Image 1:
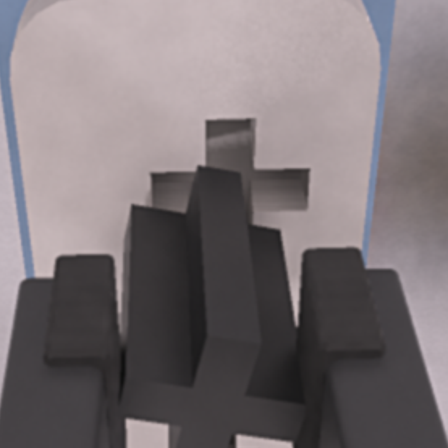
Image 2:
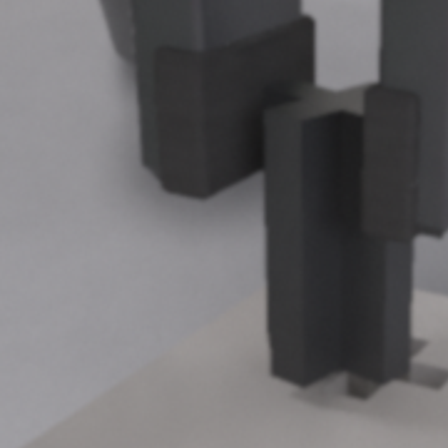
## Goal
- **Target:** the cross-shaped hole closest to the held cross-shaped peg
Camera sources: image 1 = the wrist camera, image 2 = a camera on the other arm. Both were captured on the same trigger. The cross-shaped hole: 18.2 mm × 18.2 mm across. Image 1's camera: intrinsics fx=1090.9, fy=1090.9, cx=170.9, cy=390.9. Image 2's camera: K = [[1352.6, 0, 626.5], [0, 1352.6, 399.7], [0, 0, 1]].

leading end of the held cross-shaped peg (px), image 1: [202, 234]
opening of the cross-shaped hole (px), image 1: [229, 191]
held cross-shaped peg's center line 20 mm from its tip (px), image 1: [208, 340]
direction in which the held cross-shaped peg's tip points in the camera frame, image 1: [-0.01, -0.65, 0.76]
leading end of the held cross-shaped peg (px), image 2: [338, 356]
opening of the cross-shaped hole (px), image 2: [379, 364]
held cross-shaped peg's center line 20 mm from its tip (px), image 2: [338, 195]
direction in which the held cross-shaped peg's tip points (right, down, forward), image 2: [-0.10, 0.88, 0.46]
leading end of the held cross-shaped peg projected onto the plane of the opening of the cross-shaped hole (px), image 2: [338, 373]
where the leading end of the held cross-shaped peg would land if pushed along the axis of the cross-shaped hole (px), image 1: [201, 224]

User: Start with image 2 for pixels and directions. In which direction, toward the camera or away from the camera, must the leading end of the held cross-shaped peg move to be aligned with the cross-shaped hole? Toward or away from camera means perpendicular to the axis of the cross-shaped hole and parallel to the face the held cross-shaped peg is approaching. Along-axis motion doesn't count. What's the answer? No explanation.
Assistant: away

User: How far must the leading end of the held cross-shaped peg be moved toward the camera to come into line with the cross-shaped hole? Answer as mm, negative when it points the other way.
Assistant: -2

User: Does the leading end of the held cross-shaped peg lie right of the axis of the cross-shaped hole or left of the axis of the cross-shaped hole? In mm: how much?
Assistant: left, 5 mm

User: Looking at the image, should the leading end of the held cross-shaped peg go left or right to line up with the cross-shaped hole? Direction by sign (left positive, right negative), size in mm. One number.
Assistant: -5

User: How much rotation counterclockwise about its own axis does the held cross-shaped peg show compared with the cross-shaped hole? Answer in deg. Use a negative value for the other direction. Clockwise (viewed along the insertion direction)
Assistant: -13

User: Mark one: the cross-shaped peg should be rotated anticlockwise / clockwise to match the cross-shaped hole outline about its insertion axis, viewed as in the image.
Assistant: anticlockwise

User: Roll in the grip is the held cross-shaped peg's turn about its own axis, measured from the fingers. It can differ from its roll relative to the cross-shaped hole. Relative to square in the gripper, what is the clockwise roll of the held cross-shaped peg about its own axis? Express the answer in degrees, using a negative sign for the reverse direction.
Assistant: 13

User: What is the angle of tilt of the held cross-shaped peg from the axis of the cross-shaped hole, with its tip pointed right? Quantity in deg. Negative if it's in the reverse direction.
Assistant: 0
